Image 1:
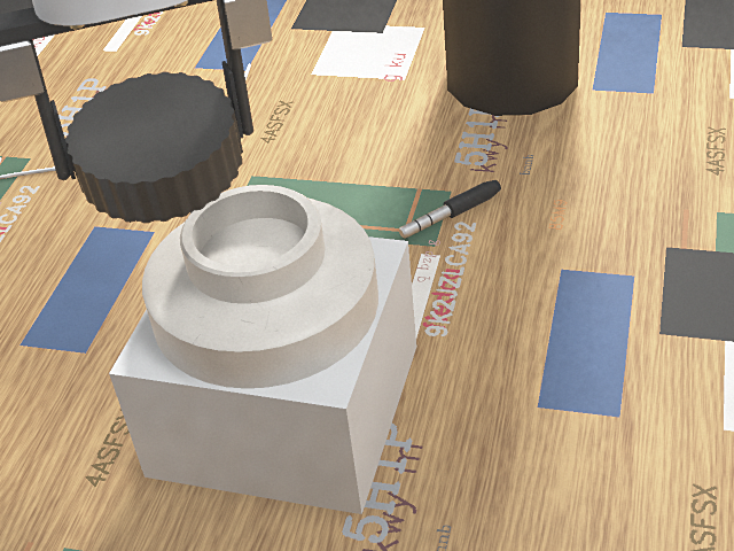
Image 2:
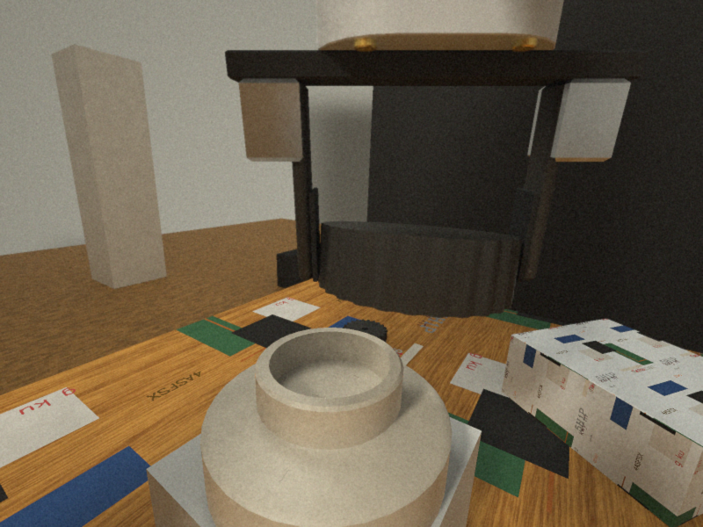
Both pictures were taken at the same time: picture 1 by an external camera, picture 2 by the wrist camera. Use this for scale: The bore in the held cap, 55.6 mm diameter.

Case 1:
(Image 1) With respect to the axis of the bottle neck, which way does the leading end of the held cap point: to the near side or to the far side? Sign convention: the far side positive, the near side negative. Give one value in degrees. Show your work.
If it were straight, the held cap would be seen about 55° from end-on
It's seen about 50° from end-on
Its rear end leans 55 - 50 = 5° to the near side, so its leading end points to the far side
Answer: 5

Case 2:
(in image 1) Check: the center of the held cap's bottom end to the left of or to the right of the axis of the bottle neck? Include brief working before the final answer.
Leading end at (161, 164), bottle neck at (249, 226)
Gap along the axis ≈ 32.6 mm
Pushed straight on, it lands at (178, 233)
Its miss has a component of 70.6 px left
Scale that way ≈ 2.62 px/mm
Offset = 70.6 / 2.62 = 26.9 mm
Answer: left

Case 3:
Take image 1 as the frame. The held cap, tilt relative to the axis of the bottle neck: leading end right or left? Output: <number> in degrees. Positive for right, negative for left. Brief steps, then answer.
Leading end at (161, 164)
10 mm back along its center line: (155, 144)
If it were straight, that would be at (155, 142)
The difference has a component of 0.7 px left
At about 2.81 px/mm, that's 0.7 / 2.81 = 0.2 mm
Its rear end leans asin(0.2 / 10) = 1° that way, so its leading end points right
Answer: 1
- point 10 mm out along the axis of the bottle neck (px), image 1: (245, 206)
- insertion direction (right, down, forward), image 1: [0.09, 0.74, 0.67]
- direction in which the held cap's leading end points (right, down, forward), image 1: [0.09, 0.67, 0.74]
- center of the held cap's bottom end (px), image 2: (410, 286)
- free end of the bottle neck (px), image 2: (330, 359)
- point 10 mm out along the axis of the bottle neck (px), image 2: (330, 335)
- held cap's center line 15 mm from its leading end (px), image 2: (415, 241)
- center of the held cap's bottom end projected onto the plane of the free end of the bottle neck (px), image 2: (403, 374)
